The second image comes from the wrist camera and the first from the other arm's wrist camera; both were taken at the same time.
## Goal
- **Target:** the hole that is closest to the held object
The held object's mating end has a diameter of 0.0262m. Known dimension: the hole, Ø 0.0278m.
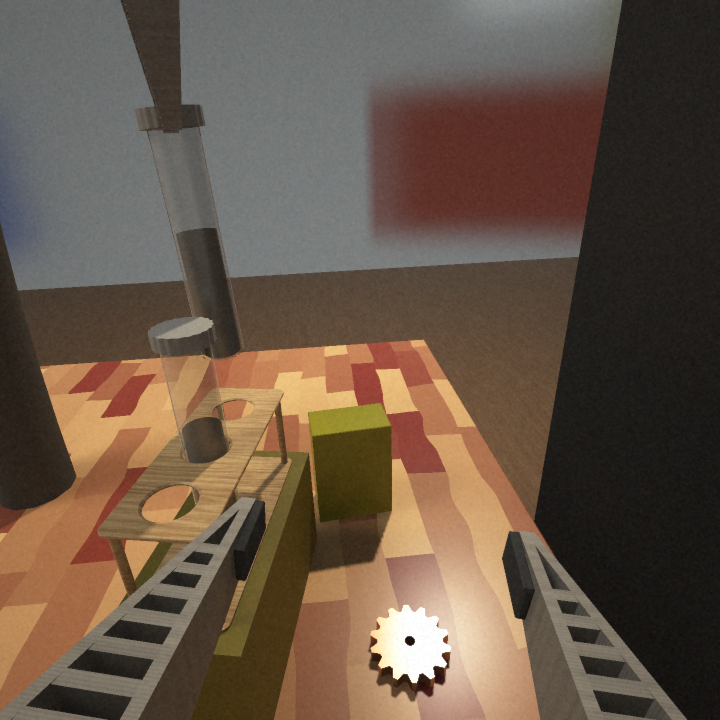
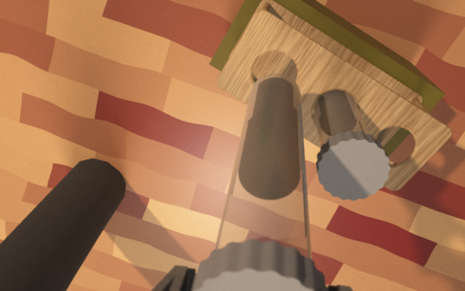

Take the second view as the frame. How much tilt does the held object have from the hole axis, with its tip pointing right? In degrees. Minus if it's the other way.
0

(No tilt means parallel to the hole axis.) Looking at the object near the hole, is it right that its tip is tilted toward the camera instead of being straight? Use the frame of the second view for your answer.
Yes

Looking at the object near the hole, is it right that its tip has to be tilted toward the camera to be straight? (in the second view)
No
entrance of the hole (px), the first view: (233, 408)
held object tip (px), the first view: (223, 352)
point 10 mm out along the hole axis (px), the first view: (230, 395)
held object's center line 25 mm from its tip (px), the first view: (215, 315)
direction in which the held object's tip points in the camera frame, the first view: [0.08, 0.90, 0.44]
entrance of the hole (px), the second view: (274, 74)
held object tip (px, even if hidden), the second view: (275, 96)
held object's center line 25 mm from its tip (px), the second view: (273, 116)
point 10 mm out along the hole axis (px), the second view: (274, 78)
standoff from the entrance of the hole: 41.7 mm
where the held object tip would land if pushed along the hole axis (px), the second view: (276, 74)
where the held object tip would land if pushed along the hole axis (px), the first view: (233, 409)
